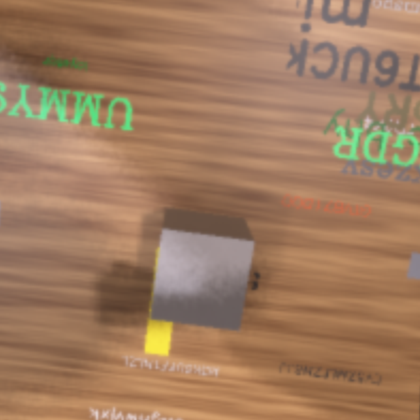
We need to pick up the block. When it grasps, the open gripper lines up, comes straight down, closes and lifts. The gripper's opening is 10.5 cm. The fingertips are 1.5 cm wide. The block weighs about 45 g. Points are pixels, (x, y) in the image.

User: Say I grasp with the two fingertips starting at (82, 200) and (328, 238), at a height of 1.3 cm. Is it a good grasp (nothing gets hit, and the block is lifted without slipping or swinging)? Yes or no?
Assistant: Yes
